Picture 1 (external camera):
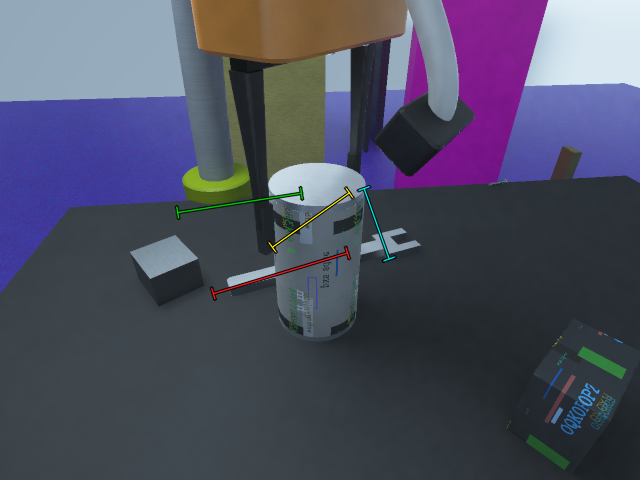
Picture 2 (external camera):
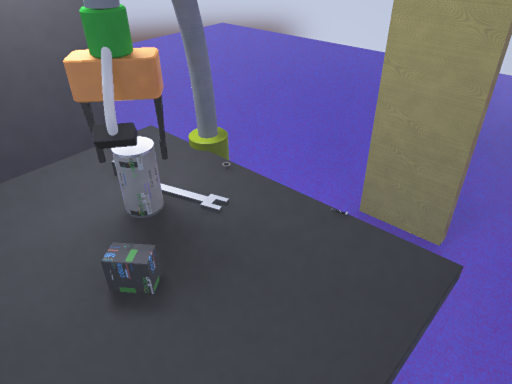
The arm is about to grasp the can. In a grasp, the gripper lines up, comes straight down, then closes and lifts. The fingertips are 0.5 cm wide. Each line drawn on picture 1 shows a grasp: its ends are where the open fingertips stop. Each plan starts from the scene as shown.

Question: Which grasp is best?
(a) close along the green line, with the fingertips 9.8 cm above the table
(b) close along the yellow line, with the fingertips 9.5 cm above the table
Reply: (b)

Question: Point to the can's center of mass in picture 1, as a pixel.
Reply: (317, 254)
